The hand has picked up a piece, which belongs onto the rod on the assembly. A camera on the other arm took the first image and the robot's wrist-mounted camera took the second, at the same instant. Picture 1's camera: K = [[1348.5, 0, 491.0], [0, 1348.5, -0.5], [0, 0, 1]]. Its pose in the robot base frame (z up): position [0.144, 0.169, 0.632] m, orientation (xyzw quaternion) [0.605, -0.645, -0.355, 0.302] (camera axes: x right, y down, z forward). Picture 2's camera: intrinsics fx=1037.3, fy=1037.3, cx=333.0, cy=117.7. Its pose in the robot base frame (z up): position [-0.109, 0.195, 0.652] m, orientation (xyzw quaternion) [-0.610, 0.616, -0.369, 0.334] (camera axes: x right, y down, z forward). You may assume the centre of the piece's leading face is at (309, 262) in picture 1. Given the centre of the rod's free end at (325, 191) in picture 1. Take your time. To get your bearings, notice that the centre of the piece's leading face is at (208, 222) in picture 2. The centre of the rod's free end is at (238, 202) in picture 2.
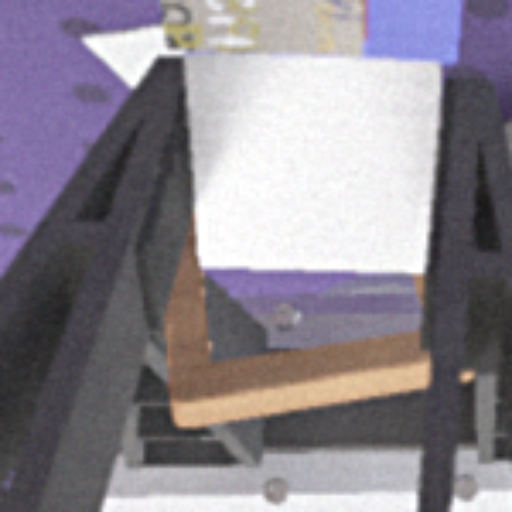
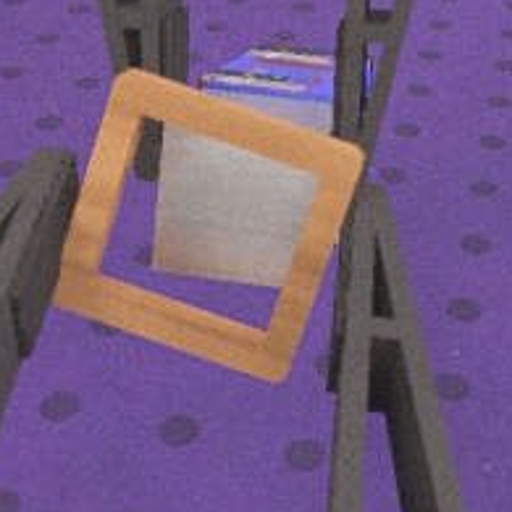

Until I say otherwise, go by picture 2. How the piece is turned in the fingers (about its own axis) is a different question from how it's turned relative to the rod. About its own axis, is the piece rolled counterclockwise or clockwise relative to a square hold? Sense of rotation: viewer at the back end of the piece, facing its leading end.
clockwise

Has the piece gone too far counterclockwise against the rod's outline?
No

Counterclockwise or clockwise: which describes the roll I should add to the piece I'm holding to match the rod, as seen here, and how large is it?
Counterclockwise, 13°.

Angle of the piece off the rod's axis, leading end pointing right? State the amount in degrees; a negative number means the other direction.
-1

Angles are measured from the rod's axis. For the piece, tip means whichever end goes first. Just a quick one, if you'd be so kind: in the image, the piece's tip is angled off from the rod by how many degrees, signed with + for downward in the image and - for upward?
-2°

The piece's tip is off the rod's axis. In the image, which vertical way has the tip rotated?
Up

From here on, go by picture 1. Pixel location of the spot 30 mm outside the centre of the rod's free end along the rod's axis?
(327, 374)

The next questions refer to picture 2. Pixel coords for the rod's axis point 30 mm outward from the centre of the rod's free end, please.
(192, 262)

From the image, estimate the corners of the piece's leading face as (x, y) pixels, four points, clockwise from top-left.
(126, 64), (367, 149), (286, 371), (57, 291)

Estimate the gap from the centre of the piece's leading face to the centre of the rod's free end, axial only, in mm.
11 mm

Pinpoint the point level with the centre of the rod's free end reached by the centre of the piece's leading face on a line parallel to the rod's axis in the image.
(224, 202)

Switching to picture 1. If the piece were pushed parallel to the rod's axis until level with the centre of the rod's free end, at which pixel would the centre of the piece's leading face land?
(307, 189)
